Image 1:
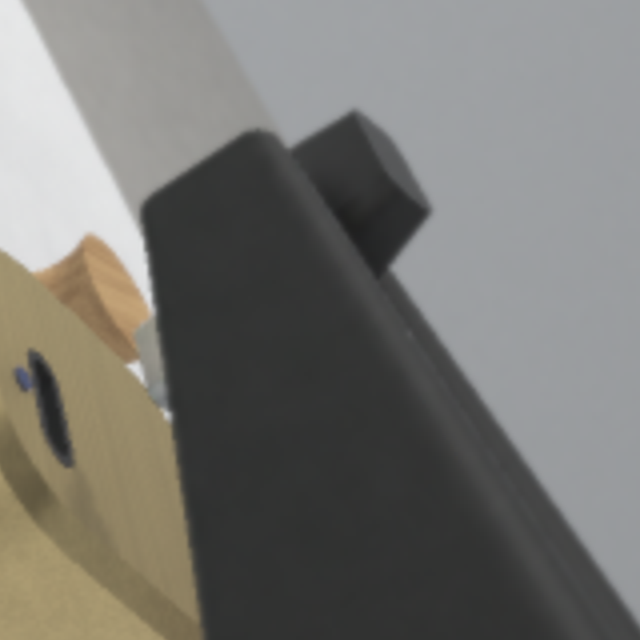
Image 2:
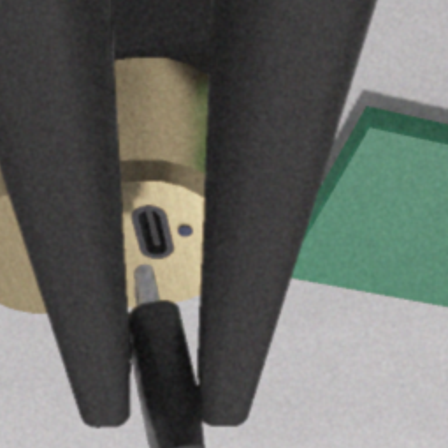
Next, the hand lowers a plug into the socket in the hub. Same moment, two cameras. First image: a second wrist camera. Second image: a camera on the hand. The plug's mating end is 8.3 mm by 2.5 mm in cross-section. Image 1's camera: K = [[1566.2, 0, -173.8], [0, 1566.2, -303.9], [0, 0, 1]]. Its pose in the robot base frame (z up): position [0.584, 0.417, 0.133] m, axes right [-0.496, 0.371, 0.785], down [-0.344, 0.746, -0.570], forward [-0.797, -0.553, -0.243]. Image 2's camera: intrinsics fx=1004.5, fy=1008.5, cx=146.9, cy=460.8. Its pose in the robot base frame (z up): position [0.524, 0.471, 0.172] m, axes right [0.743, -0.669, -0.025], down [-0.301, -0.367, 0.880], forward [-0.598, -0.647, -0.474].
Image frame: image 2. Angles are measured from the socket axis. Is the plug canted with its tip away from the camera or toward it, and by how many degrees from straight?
Tip toward the camera, 2°

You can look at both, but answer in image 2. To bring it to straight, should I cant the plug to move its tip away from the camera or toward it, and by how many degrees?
Tip away from the camera, 2°

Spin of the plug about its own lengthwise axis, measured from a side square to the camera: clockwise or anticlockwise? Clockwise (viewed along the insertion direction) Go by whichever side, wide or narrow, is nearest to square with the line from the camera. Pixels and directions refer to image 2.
Clockwise

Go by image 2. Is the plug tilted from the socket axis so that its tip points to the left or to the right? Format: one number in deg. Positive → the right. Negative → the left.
-11

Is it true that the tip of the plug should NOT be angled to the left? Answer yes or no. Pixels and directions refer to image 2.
yes

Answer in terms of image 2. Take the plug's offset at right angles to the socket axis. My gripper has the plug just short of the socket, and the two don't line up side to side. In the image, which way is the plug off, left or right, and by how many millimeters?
Left, 1 mm

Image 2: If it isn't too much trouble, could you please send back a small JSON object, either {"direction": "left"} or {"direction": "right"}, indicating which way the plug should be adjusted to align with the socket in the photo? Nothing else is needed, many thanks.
{"direction": "right"}

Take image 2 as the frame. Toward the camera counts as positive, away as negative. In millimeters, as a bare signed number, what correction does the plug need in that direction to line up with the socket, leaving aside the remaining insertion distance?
-1

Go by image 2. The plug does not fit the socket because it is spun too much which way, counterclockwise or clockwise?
clockwise

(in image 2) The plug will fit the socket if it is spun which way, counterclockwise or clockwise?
counterclockwise
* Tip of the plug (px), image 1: (149, 371)
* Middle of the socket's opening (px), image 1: (50, 407)
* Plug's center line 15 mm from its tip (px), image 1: (286, 251)
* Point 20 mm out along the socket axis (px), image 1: (261, 288)
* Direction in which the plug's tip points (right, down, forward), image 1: [-0.65, 0.72, 0.25]
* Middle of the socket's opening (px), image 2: (153, 233)
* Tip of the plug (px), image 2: (143, 283)
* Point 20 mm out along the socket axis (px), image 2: (149, 361)
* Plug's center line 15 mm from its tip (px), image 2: (165, 385)
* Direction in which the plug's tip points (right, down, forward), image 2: [-0.17, -0.88, 0.44]
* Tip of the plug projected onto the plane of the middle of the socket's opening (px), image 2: (145, 228)
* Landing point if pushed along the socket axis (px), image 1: (58, 422)
